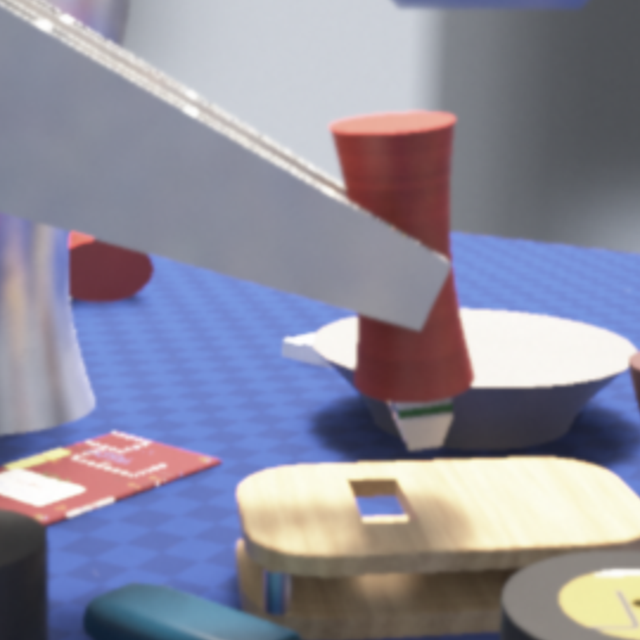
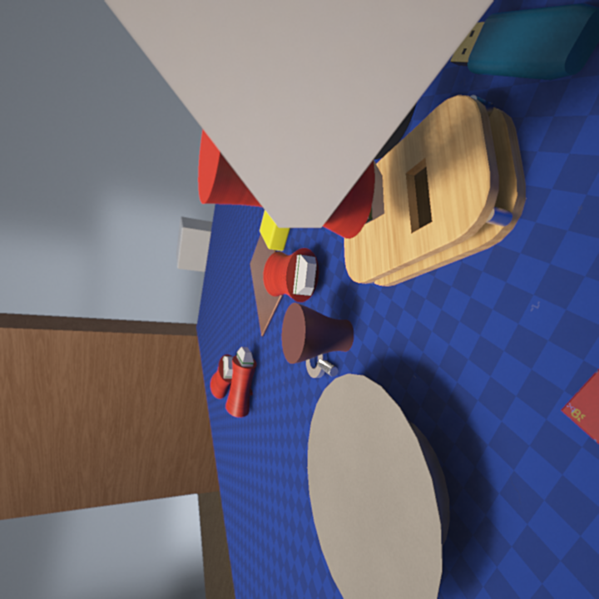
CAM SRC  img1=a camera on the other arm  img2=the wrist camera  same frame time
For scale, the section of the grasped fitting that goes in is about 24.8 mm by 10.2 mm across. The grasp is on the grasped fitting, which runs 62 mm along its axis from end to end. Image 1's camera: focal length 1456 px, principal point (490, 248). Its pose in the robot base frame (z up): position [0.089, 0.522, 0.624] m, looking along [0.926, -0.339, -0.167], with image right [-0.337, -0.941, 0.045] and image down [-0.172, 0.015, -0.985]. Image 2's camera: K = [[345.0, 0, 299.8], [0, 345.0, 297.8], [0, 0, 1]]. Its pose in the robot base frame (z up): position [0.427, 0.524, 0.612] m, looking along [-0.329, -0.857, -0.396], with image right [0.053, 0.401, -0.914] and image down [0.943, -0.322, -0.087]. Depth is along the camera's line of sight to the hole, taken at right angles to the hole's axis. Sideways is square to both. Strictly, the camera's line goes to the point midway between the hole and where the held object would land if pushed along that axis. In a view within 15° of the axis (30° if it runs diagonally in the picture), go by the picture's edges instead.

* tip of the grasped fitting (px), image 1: (419, 436)
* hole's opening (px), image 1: (381, 498)
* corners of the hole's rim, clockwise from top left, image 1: (345, 478), (396, 477), (419, 519), (364, 522)
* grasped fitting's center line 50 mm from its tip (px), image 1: (397, 185)
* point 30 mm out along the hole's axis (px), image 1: (386, 350)
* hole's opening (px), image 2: (418, 196)
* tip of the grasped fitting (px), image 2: (377, 198)
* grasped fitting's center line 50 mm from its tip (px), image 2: (250, 155)
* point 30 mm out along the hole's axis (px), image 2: (346, 177)
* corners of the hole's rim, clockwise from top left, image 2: (405, 173), (425, 157), (432, 221), (411, 233)
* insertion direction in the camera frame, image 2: [0.91, 0.09, 0.40]
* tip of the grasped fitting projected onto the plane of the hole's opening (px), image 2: (404, 204)
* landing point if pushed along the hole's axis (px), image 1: (417, 497)

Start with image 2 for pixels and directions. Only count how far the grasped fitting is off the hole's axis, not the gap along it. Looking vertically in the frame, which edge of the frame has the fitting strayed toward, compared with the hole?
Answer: The bottom edge

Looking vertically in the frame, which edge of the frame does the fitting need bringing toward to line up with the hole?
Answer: The top edge

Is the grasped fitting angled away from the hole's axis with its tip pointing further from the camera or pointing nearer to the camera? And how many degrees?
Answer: further, 5.8 degrees

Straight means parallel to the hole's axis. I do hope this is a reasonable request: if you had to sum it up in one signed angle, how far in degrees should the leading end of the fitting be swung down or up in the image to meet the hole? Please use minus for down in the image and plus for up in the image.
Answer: +3.8°

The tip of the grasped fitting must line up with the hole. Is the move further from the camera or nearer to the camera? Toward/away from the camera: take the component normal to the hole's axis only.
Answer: nearer

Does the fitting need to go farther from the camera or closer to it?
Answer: Closer to the camera, by 5.9 mm.

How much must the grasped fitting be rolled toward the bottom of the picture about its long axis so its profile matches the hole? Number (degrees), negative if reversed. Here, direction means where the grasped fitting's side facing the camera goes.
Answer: -1.8

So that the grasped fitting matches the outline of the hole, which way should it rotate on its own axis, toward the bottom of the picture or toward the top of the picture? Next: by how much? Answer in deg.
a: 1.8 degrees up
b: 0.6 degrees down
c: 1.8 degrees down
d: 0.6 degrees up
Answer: a

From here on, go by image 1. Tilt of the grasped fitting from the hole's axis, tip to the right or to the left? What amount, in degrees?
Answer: right, 6.9 degrees

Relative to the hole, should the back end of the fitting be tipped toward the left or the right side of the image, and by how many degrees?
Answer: Toward the right side, 6.9 degrees
